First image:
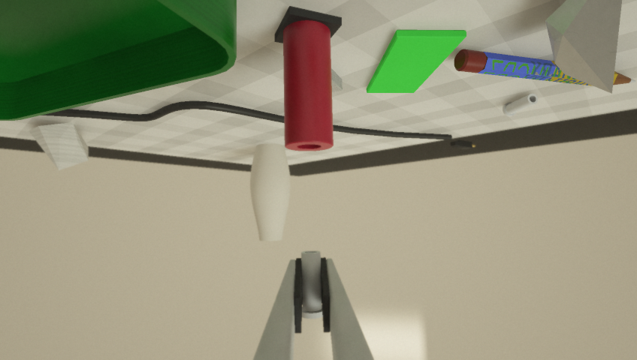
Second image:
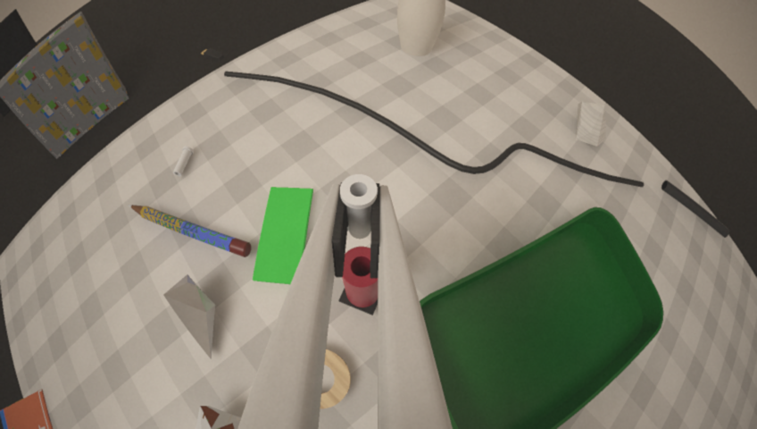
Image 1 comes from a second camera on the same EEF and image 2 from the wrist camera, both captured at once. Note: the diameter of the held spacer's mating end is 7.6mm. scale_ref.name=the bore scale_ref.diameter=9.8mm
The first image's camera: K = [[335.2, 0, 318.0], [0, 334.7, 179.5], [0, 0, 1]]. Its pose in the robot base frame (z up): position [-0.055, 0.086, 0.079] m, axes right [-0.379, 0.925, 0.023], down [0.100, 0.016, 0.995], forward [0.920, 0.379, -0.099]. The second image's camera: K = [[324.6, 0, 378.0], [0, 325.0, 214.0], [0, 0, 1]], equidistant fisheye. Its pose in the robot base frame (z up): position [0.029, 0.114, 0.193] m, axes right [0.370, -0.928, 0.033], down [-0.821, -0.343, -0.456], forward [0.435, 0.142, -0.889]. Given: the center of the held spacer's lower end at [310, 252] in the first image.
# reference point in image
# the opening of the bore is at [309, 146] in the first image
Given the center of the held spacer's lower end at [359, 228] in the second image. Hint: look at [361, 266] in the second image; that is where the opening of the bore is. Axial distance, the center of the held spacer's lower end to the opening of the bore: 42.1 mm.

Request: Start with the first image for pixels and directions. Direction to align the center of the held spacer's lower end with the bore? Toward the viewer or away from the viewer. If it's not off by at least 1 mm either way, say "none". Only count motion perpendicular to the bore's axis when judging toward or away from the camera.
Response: none

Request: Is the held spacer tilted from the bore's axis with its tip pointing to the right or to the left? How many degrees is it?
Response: 0°
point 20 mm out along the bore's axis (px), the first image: [310, 196]
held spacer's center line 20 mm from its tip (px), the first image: [311, 304]
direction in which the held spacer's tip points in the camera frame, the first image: [-0.02, -1.00, 0.06]
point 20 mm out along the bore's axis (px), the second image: [360, 250]
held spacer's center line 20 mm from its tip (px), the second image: [358, 196]
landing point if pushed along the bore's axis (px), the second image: [361, 267]
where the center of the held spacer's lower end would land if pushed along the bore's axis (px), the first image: [308, 146]
